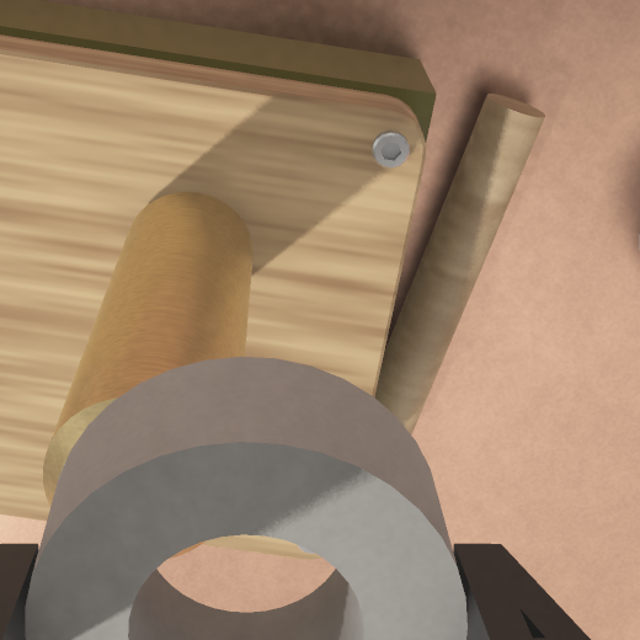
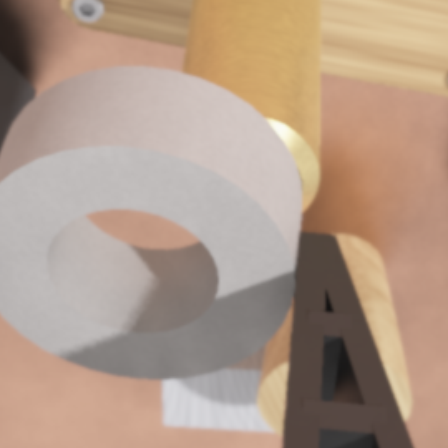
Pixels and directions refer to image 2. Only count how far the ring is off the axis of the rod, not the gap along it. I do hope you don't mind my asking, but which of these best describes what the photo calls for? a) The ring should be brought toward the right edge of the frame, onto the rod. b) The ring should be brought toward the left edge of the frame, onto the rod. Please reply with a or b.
a

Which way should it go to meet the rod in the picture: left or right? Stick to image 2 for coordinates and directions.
Right

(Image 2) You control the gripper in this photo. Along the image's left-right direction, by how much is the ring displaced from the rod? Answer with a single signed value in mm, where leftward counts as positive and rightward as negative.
+11.1 mm

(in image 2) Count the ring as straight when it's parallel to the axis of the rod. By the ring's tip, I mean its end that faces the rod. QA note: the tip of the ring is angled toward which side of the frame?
Right

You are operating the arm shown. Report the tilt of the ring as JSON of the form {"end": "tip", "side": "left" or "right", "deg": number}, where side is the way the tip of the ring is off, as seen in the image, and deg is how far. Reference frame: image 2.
{"end": "tip", "side": "right", "deg": 2.1}

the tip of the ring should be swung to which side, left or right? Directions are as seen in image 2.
left
